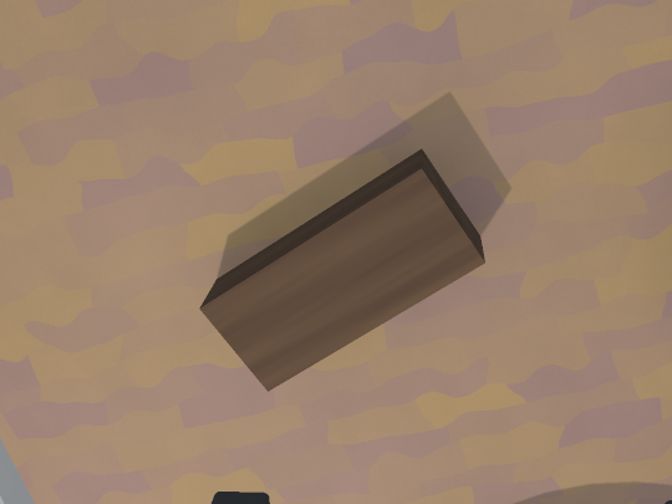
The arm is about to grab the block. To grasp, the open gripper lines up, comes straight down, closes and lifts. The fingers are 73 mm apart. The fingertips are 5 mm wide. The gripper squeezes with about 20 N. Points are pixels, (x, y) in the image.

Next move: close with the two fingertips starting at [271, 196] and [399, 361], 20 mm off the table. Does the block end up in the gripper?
Yes.
